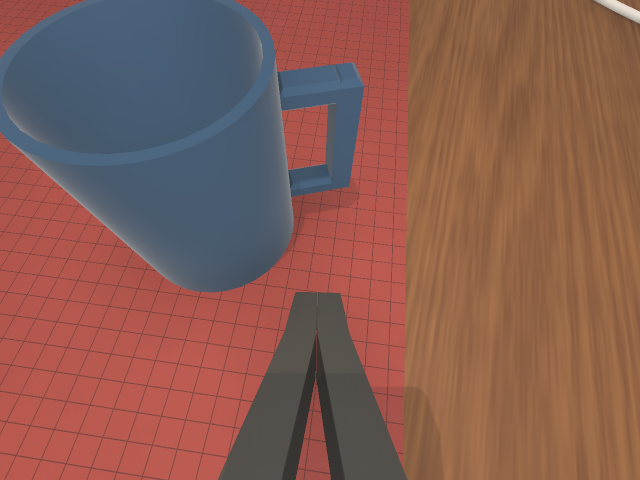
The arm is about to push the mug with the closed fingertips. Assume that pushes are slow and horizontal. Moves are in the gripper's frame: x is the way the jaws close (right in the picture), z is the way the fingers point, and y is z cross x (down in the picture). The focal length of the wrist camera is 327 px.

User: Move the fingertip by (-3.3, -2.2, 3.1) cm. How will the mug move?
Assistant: It slides along with almost no turn.

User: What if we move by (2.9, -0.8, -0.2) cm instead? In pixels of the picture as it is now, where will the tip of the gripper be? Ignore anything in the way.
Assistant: (391, 302)
